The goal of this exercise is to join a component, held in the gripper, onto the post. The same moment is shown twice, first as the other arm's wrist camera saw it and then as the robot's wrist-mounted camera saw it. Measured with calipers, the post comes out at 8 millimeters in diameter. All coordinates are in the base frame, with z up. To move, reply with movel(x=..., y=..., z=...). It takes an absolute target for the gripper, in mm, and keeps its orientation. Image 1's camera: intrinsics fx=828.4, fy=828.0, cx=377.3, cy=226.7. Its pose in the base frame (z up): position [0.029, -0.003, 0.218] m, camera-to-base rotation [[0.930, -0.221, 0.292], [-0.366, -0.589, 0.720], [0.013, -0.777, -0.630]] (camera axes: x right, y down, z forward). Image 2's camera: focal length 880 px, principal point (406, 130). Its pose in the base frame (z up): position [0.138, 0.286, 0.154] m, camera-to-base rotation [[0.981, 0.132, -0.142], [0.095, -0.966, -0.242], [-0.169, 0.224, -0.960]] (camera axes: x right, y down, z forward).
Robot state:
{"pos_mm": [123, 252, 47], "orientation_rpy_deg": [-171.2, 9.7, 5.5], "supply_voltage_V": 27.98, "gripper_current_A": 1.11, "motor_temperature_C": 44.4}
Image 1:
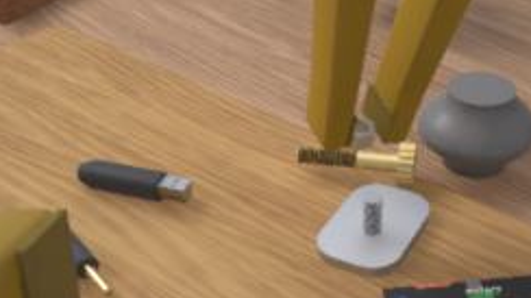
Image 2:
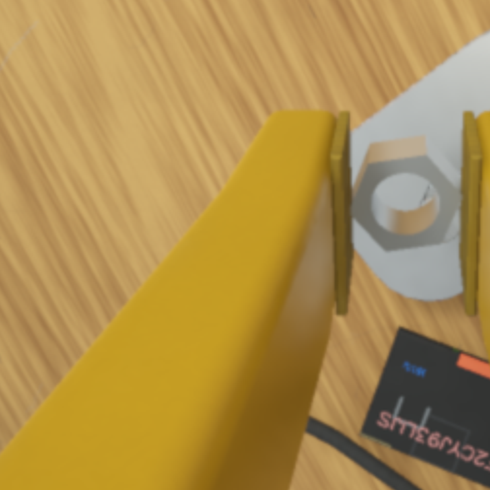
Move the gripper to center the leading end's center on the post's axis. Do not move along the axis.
movel(x=126, y=240, z=47)
